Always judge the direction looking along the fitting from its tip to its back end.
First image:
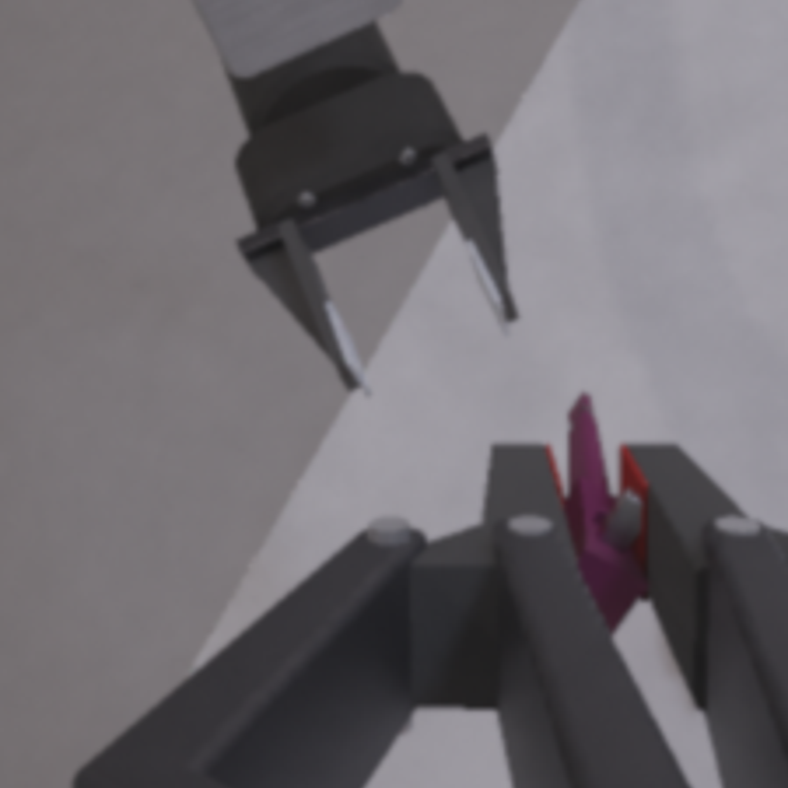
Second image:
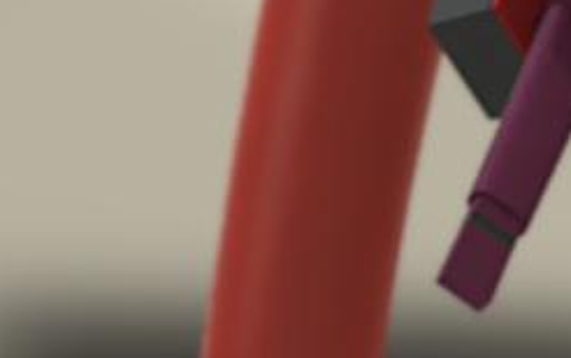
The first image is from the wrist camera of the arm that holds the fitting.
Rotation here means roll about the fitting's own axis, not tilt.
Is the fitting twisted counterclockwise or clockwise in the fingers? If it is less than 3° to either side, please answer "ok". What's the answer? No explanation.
Counterclockwise

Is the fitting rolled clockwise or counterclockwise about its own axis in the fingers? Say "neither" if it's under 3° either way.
Counterclockwise
